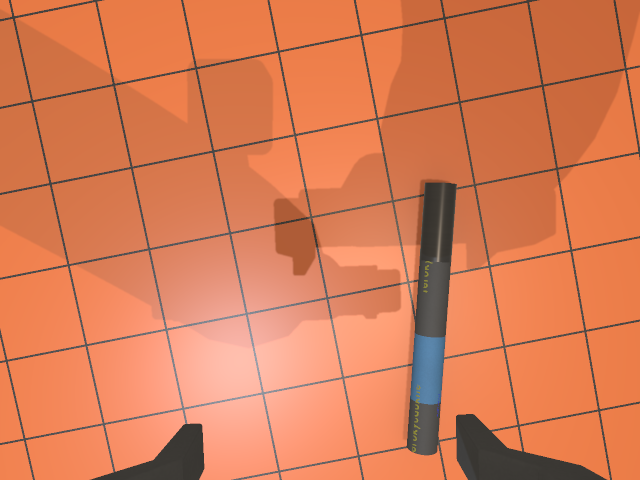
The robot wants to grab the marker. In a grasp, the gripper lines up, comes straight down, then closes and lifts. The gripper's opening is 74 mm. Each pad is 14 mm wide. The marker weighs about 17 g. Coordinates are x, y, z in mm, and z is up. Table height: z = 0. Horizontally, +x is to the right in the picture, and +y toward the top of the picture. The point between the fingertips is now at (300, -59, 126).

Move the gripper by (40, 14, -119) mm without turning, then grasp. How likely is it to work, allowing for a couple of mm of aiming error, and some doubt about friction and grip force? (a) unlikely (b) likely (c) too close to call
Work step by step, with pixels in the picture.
Open fingertips: (330, 317) and (471, 312)
Their height above the table: 7 mm
Way in: clear.
The fingers overlap it by 9 mm from their tips.
Width at the pads: 15 mm
Once gripped, the pads press on it head-on.
Weight: about 17 g
Center of mass: (431, 316), 1 mm horizontally from the middle of where it's gripped
The pads can hold that.
Answer: b

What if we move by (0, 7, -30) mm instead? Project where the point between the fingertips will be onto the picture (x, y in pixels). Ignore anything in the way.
(328, 384)

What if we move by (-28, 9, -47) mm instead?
(254, 366)

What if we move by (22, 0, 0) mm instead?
(405, 443)
